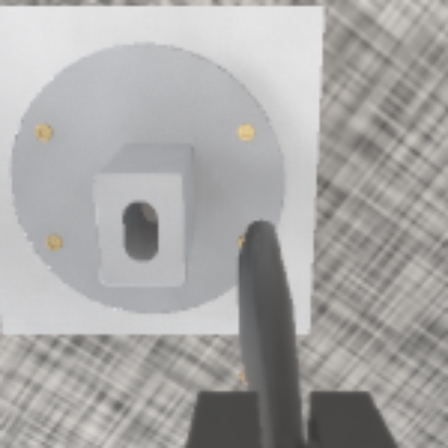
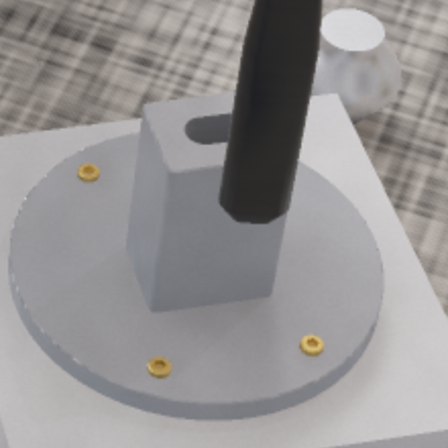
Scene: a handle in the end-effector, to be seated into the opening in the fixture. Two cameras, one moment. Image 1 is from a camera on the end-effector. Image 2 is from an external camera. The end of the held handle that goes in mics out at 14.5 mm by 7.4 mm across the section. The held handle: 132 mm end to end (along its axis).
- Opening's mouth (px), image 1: x=140, y=231
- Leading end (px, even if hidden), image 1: x=256, y=243
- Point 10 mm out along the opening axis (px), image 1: x=135, y=244
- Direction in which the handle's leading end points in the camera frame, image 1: [0.00, -0.34, 0.94]
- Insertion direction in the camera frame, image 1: [0.00, -0.34, 0.94]
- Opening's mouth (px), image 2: x=220, y=128
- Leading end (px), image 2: x=251, y=215
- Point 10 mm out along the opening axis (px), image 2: x=225, y=94
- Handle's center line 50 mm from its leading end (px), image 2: x=283, y=33
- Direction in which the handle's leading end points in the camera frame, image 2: [-0.01, 0.73, 0.69]
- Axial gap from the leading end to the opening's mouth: 2.5 mm
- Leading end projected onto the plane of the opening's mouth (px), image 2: x=250, y=224
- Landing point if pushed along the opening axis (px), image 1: x=255, y=240

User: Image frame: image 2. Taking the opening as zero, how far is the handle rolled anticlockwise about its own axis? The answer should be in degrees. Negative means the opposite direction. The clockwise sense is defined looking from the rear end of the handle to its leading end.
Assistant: -16

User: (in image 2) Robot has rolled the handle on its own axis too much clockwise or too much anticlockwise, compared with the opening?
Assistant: clockwise

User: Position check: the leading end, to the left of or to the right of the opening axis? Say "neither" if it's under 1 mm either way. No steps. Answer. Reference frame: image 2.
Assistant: Right

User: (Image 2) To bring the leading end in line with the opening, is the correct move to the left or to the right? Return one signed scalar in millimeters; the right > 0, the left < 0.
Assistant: -9.4

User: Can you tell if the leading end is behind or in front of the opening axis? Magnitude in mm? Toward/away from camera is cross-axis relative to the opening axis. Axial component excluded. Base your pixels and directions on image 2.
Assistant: In front, 26.8 mm

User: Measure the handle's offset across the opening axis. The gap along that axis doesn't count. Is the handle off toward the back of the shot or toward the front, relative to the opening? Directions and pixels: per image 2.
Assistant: Toward the front
